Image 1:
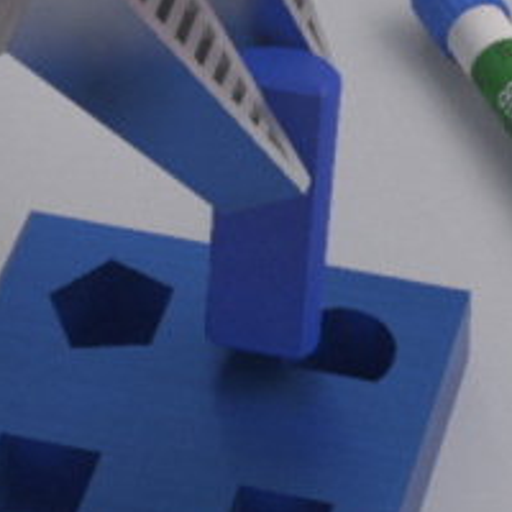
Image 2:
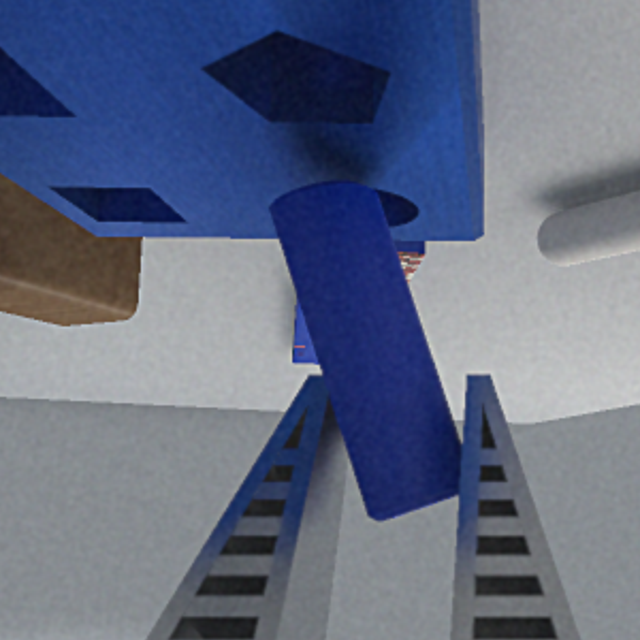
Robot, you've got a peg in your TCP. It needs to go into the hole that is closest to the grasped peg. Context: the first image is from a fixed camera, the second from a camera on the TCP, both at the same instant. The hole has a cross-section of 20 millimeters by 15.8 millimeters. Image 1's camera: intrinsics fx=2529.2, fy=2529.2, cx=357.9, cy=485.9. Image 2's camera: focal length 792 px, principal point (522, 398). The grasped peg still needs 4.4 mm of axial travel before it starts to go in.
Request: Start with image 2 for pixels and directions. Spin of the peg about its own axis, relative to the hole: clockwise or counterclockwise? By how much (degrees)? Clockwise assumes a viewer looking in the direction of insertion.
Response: counterclockwise, 2°
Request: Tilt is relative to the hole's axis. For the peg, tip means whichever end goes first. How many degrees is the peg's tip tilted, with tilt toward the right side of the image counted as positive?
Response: -19°
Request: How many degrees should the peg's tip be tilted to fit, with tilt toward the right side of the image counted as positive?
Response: 19°
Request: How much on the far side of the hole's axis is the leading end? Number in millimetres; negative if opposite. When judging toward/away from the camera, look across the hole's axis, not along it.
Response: -11.1
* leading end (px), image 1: (261, 340)
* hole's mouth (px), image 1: (338, 349)
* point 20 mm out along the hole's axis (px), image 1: (336, 269)
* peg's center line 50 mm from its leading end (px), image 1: (281, 70)
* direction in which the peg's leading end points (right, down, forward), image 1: [-0.09, 0.84, 0.54]
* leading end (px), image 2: (316, 206)
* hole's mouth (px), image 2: (361, 209)
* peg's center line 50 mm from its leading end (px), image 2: (414, 507)
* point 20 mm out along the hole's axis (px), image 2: (358, 321)
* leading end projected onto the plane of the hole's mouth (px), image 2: (317, 180)
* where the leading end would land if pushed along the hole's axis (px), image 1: (262, 357)
